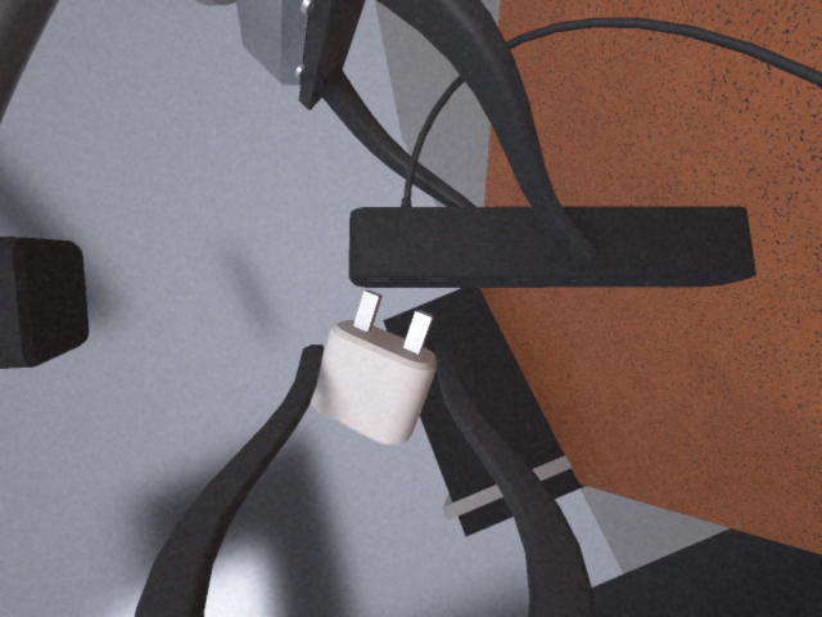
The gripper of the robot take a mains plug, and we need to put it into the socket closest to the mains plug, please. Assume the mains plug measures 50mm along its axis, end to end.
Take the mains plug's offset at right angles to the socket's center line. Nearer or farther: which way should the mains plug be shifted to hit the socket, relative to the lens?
Nearer
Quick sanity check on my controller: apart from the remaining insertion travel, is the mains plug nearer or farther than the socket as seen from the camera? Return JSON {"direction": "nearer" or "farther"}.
{"direction": "farther"}
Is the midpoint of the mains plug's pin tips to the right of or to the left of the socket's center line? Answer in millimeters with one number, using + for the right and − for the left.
-2.8
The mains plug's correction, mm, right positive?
2.8 mm
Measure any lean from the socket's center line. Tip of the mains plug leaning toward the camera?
Yes
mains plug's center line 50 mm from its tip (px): (361, 416)
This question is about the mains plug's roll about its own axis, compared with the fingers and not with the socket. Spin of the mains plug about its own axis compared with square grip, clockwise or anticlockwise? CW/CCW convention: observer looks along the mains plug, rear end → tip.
anticlockwise
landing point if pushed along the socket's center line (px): (398, 285)
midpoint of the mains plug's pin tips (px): (398, 302)
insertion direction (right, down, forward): [-0.01, -0.99, 0.15]
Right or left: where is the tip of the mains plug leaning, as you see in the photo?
right
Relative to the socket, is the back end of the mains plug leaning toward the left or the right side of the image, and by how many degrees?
Toward the left side, 18 degrees
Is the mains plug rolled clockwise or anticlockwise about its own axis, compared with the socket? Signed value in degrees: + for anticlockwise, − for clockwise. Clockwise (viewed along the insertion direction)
16
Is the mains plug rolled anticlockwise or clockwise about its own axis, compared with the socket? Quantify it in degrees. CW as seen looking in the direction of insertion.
anticlockwise, 16 deg
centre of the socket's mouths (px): (406, 279)
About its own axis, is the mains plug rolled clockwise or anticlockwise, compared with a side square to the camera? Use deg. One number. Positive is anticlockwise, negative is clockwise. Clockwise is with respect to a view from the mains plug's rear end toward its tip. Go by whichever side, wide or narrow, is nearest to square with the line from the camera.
17
